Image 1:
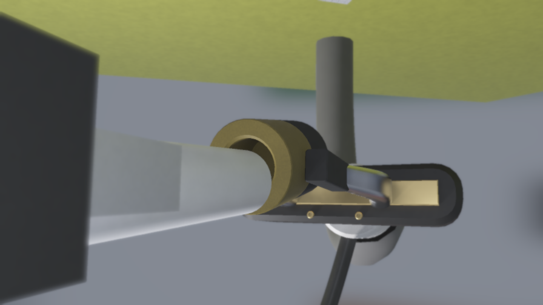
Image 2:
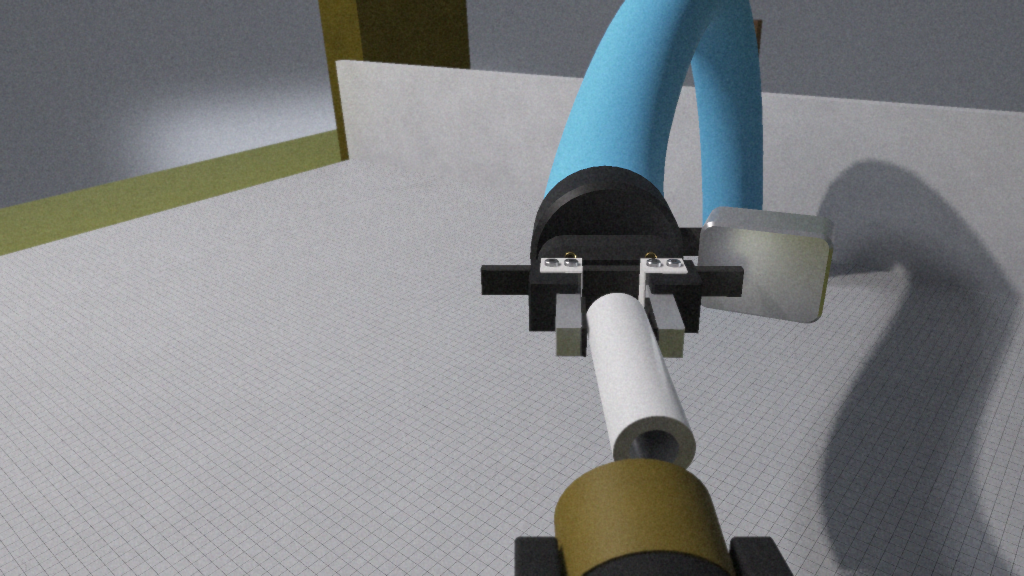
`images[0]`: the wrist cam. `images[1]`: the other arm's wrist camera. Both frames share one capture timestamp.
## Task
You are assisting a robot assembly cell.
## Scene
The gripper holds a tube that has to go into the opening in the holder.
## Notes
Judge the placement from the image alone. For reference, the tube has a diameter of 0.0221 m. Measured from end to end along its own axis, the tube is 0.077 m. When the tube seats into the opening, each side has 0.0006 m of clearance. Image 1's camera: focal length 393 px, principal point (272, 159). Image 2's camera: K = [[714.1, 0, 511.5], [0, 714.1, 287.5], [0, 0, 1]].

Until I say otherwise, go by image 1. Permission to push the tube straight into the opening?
Not yet. Swing the tube's back end 6° toward the bottom of the picture, pivoting on its leading end. Shift the tube 5.0 mm toward the top of the picture and 7.5 mm away from the viewer. Then guide it straight in.
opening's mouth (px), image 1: (246, 167)
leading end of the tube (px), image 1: (242, 181)
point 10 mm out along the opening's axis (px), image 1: (234, 169)
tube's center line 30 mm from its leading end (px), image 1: (190, 183)
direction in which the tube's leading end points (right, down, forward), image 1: [0.42, 0.03, 0.91]
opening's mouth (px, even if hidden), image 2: (632, 516)
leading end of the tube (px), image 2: (654, 450)
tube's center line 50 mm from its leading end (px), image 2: (626, 356)
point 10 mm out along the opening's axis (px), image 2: (627, 485)
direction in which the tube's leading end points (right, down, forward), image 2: [0.00, 0.41, -0.91]
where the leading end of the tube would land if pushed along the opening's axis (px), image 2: (667, 505)
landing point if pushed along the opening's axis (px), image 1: (266, 175)
